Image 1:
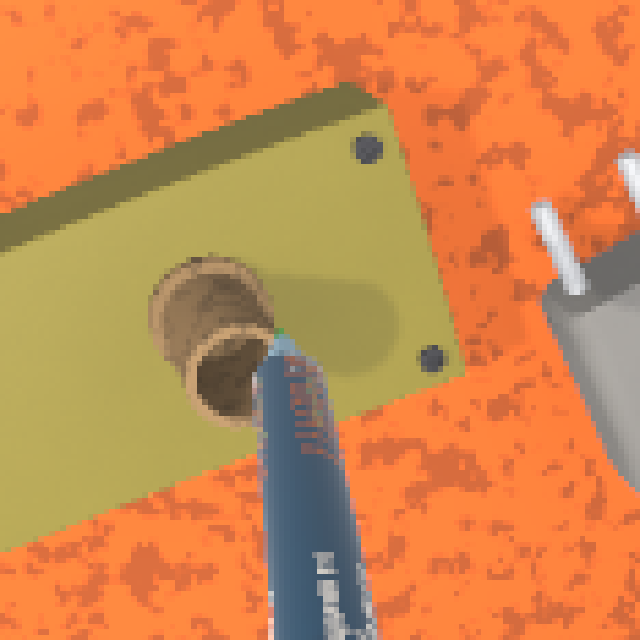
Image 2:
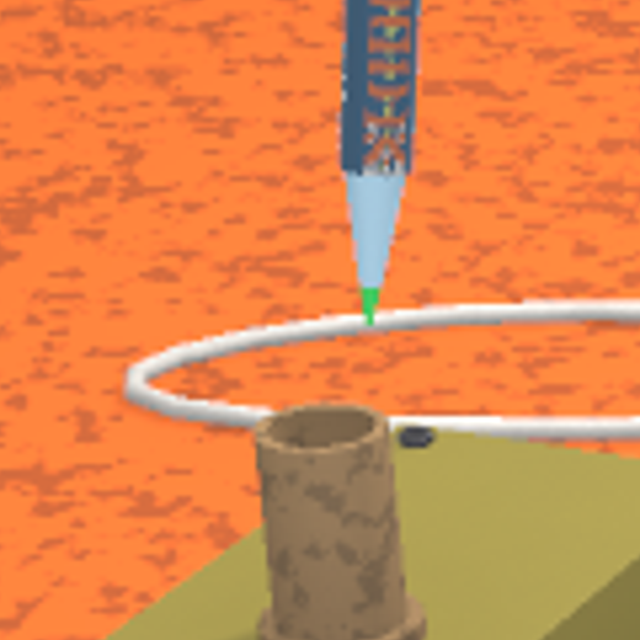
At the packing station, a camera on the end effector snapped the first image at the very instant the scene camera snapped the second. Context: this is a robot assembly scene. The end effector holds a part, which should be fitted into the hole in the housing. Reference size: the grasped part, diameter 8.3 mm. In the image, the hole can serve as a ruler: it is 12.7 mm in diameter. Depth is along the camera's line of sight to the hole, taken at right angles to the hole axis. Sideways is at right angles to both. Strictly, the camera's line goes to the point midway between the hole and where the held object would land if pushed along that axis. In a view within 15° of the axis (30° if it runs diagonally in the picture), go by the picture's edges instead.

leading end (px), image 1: (280, 332)
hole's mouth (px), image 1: (240, 377)
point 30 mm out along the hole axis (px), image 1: (285, 471)
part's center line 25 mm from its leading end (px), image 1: (292, 409)
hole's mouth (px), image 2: (321, 427)
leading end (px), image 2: (368, 323)
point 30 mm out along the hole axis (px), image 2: (295, 184)
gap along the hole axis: 16.8 mm
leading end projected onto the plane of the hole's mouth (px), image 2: (382, 459)
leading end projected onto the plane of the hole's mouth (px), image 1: (254, 290)
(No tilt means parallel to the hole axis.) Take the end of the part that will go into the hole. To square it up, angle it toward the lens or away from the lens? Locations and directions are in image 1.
Toward the lens
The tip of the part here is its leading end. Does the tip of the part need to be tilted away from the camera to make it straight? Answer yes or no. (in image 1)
no
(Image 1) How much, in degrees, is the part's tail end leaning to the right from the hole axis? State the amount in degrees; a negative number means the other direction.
-8
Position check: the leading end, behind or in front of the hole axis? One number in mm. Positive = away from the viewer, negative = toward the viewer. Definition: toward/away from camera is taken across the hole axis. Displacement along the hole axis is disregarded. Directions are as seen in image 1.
-10.7
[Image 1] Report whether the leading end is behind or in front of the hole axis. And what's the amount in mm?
in front, 10.7 mm
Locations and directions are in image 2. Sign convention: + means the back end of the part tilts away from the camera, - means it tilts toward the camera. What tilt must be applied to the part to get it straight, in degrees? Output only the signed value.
-5
